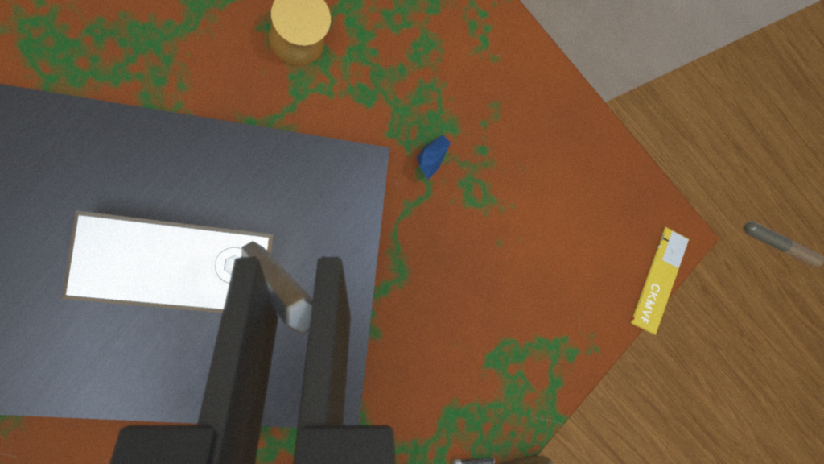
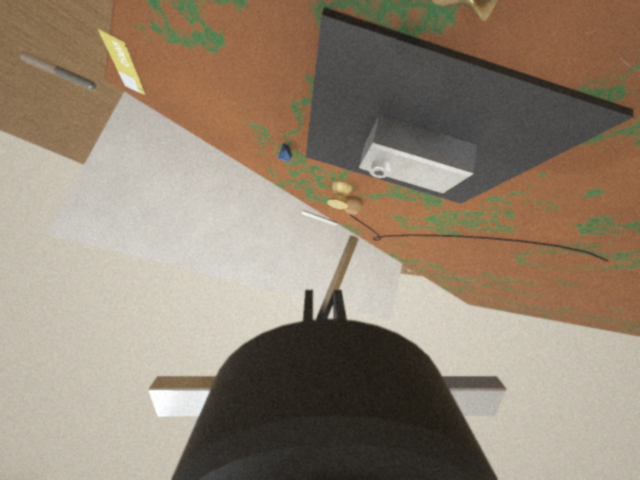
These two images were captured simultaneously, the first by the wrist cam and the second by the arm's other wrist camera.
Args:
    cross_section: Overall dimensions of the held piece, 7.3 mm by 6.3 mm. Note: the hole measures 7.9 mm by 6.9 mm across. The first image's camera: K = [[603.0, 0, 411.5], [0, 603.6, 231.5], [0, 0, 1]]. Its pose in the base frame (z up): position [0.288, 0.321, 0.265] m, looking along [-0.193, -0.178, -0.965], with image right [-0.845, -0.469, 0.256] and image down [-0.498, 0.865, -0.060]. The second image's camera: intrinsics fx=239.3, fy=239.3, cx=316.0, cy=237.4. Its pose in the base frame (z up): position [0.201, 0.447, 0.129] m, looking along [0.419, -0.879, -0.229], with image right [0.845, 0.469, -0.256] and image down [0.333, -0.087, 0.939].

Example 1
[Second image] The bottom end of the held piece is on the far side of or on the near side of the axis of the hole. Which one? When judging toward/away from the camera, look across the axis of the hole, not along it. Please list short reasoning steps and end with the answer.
Tip at [354, 237], hole at [378, 173]
Gap along the axis ≈ 49.6 mm
Pushed straight in, it lands at [369, 173]
Its miss has a component of 2.0 px to the far side
Scale that way ≈ 0.75 px/mm
Offset = 2.0 / 0.75 = 2.7 mm
Answer: far side

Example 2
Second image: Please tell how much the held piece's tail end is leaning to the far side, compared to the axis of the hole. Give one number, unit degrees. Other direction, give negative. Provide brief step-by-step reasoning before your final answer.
If it were straight, the held piece would be seen about 75° from end-on
It's seen about 61° from end-on
Its tail end leans 75 - 61 = 14° to the near side, so its tip points to the far side
Answer: -14

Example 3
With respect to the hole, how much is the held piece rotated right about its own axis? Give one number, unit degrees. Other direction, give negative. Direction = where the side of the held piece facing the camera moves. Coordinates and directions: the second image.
-6
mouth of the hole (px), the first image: [233, 265]
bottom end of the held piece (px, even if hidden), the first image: [252, 252]
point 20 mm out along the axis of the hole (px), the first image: [232, 265]
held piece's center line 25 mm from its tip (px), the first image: [267, 271]
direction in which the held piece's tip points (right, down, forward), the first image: [-0.39, -0.16, 0.90]
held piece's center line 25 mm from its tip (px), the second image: [341, 270]
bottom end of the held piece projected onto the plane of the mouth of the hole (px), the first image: [252, 256]

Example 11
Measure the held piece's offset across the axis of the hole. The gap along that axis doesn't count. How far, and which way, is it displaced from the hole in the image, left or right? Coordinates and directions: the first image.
6.3 mm right

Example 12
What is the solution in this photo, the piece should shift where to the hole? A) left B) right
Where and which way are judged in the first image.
A

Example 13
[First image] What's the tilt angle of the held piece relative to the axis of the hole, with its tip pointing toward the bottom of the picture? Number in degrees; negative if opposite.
-13

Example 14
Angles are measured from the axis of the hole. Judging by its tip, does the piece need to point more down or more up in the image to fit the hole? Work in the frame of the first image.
down
